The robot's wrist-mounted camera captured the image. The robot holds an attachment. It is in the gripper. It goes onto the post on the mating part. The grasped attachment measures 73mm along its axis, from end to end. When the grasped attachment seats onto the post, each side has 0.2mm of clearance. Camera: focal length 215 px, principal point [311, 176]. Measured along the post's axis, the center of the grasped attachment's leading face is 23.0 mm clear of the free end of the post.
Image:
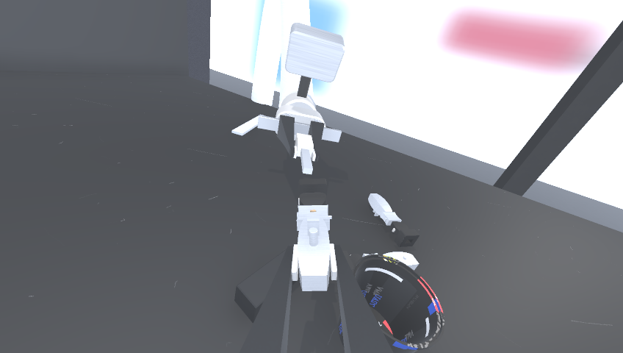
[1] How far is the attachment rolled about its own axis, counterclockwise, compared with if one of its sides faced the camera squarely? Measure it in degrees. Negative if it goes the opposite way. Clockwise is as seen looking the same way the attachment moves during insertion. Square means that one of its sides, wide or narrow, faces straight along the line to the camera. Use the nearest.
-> 0
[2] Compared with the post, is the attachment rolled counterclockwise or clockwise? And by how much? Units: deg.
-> Counterclockwise, 14 deg
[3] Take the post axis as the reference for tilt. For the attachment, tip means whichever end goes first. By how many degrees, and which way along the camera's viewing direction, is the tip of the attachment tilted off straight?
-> 6° away from the camera
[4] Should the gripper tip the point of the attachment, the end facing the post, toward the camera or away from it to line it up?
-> Toward the camera
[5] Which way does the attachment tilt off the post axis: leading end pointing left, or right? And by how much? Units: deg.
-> Right, 4 deg
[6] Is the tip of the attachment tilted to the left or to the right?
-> The tip is tilted to the right.
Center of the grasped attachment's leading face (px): [312, 189]
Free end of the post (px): [307, 171]
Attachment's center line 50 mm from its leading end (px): [313, 240]
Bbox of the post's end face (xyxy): [302, 167, 313, 174]
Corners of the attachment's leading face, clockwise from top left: [298, 178], [326, 178], [326, 198], [300, 199]
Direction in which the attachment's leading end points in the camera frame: [0.00, -0.43, 0.90]
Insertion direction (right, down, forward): [-0.09, -0.51, 0.85]
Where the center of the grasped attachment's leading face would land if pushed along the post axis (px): [309, 172]
